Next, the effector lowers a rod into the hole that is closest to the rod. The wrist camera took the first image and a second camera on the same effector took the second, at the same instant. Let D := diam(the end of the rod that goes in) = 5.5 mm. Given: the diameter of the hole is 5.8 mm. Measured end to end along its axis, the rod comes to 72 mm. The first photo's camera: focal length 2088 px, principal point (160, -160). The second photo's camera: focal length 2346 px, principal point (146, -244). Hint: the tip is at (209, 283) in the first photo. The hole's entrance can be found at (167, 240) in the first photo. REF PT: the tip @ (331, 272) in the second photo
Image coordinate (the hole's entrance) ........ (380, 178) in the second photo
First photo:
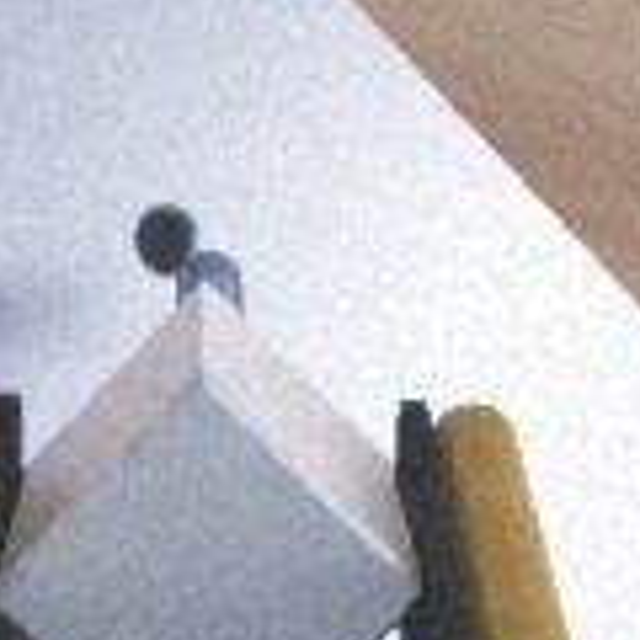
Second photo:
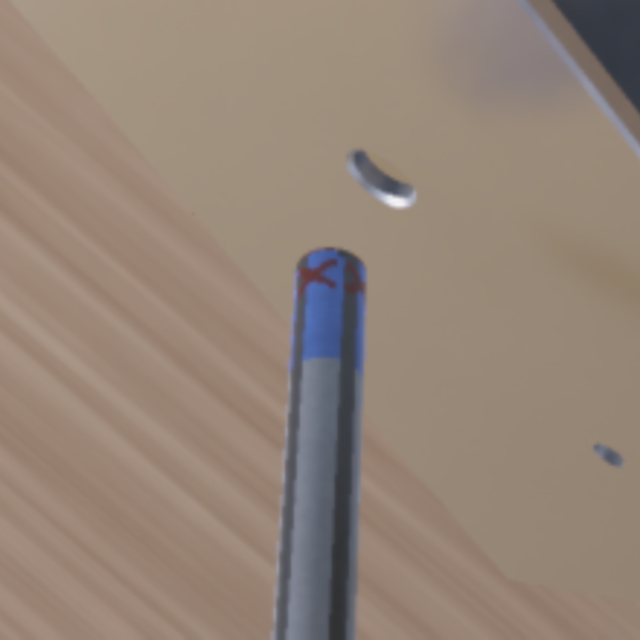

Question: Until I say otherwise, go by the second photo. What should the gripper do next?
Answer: Tilt the rod's rear end 23 deg left and 23 deg away from the camera, pivoting on its tip. Move the rod 1.1 mm left and 5.0 mm away from the camera. Then guide it straight in.

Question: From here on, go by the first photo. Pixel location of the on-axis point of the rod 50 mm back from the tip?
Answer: (208, 461)

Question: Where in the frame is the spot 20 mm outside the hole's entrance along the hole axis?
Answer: (278, 215)

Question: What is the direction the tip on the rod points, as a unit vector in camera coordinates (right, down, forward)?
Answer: [0.03, 0.00, 1.00]

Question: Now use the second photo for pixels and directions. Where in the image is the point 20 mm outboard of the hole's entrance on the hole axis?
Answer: (248, 367)

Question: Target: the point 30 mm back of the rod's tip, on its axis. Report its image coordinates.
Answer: (315, 606)

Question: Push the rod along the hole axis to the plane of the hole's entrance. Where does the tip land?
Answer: (407, 162)

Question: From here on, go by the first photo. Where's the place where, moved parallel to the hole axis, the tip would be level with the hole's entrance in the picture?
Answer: (148, 294)

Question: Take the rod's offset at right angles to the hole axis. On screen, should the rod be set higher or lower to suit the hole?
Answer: higher

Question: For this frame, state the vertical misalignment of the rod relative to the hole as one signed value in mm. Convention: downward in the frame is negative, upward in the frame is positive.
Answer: -4.2 mm
